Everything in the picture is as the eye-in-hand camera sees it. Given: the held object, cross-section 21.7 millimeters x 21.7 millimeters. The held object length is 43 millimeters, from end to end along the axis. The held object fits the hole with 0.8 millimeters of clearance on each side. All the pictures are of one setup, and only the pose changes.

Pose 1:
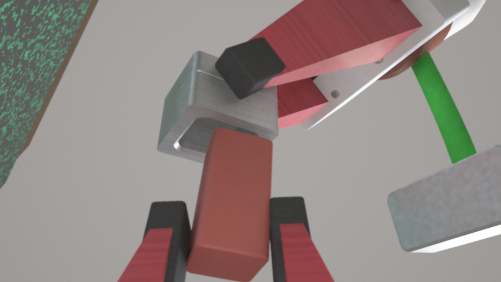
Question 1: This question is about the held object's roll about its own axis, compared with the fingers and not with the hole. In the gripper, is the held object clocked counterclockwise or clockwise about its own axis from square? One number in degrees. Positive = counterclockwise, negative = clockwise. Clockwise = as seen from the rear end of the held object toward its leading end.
-18
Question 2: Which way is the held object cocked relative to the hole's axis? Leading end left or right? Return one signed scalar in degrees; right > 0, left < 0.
+4
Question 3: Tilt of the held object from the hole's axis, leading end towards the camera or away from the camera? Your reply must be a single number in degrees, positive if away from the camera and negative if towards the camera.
+8
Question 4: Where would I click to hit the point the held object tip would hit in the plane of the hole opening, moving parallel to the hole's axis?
(238, 144)
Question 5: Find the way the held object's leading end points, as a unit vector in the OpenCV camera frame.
[0.07, -0.74, 0.66]

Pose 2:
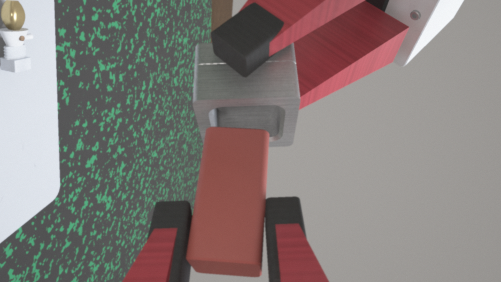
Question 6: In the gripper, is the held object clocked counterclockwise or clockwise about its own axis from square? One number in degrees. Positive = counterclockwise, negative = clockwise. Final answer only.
0
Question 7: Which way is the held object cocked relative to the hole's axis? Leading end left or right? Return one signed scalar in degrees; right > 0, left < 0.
+6
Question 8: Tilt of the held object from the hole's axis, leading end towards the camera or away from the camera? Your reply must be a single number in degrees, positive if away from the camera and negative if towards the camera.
+1
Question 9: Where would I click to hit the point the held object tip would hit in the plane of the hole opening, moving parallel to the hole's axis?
(238, 130)
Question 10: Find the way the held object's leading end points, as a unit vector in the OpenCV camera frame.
[0.08, -0.86, 0.51]

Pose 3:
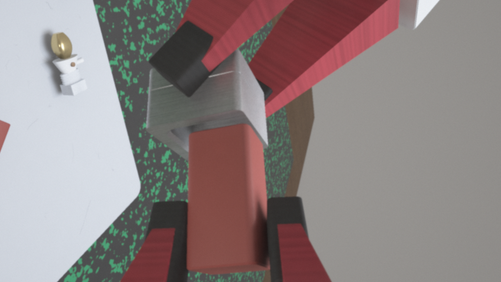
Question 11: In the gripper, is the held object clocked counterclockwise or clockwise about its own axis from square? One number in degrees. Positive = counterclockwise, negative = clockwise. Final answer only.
+15
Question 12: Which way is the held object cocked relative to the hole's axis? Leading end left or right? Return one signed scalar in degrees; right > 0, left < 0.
0
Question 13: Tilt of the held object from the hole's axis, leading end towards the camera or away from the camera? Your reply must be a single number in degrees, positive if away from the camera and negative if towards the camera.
0
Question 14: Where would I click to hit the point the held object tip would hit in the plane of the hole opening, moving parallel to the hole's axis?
(226, 133)
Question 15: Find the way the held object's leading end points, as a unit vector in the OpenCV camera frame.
[-0.05, -0.90, 0.43]

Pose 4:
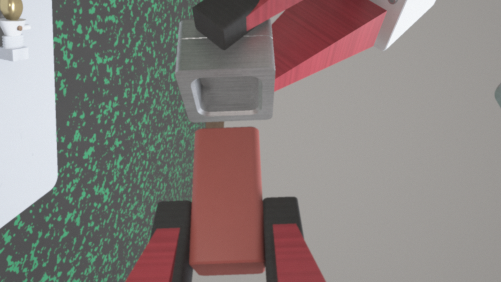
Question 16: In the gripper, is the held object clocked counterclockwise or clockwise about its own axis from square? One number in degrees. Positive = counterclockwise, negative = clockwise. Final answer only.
0
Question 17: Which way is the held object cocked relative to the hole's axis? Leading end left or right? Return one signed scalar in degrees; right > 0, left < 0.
0
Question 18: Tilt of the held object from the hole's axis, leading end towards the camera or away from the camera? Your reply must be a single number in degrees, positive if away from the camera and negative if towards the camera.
0
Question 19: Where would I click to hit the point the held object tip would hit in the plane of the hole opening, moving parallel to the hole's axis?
(228, 97)
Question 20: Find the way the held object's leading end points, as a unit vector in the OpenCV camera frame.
[-0.03, -0.87, 0.49]
